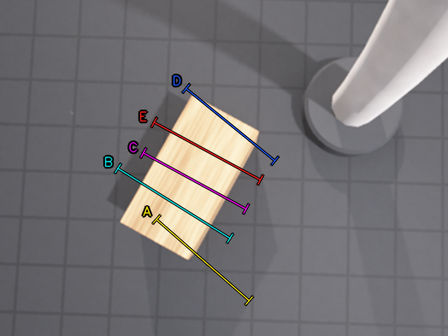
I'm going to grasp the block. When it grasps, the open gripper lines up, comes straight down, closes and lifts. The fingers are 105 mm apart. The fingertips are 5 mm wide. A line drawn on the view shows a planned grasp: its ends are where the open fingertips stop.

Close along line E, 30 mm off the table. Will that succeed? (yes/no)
yes
